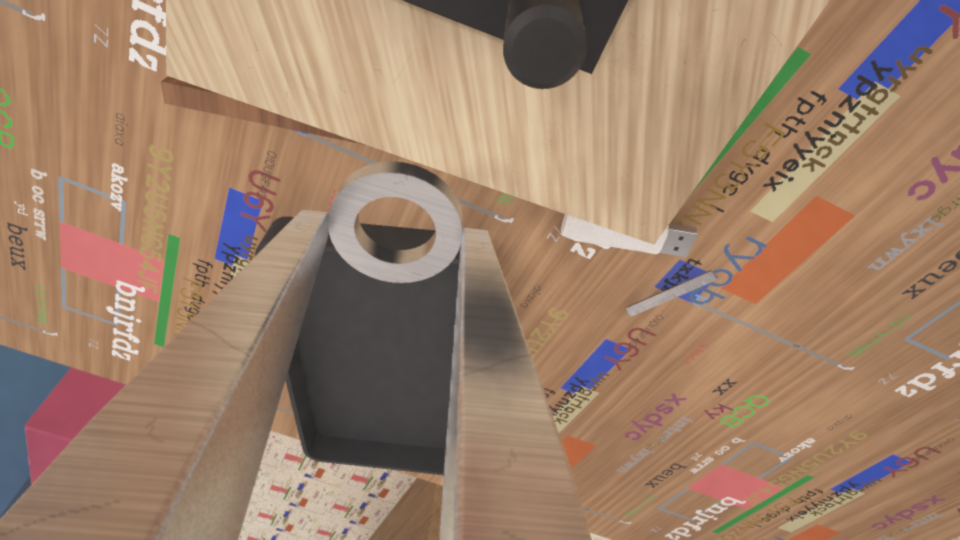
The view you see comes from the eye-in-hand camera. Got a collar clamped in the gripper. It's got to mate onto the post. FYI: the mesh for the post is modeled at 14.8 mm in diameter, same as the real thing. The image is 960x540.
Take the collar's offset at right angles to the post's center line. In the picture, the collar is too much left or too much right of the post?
Too much left

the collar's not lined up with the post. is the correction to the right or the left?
to the right

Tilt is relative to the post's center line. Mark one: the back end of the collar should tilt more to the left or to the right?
left

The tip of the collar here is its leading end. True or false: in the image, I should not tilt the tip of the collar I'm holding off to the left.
True

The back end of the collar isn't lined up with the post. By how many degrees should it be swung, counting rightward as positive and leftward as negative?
-4°

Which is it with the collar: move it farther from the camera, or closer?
Move it closer to the camera, 33.5 mm.

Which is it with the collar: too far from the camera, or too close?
Too far from the camera, 33.5 mm.

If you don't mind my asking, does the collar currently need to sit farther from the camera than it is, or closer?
closer
